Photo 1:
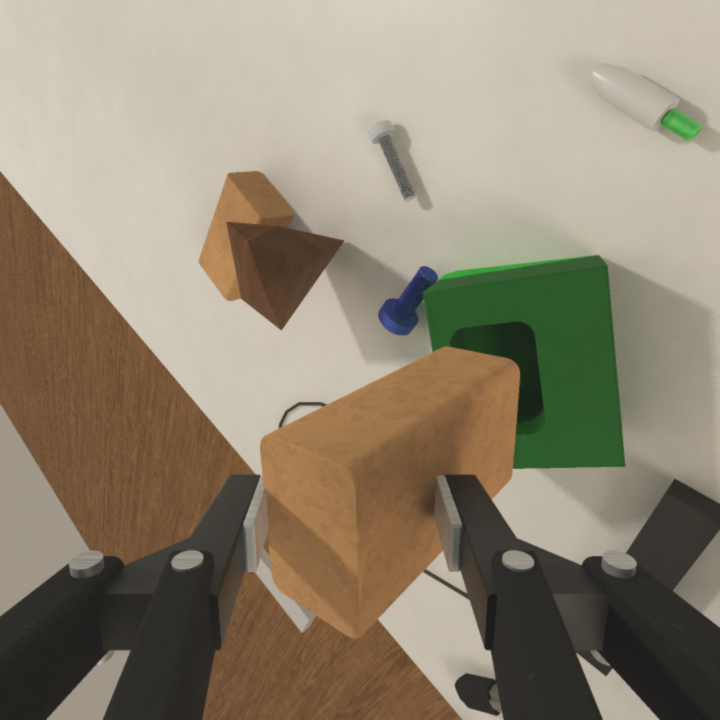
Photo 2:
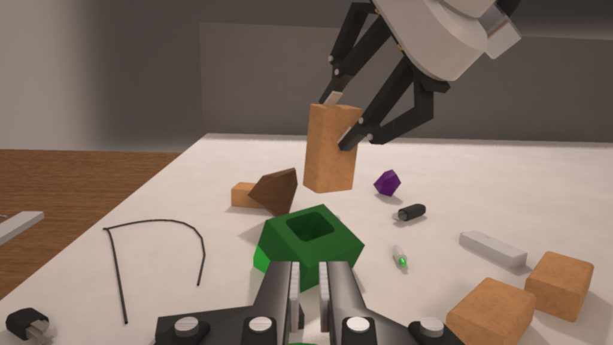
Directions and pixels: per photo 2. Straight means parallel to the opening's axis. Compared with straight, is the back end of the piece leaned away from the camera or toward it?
Away from the camera

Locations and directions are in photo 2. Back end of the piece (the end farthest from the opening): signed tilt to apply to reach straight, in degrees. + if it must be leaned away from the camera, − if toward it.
-13°

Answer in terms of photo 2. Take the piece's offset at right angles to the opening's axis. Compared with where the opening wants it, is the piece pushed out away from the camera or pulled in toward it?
Pushed out

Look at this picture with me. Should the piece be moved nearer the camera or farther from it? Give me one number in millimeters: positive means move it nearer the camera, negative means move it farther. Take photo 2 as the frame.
+5 mm

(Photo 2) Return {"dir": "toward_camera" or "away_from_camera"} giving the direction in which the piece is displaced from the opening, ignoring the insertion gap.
{"dir": "away_from_camera"}

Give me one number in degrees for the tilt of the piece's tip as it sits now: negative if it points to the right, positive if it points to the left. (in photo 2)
-15°
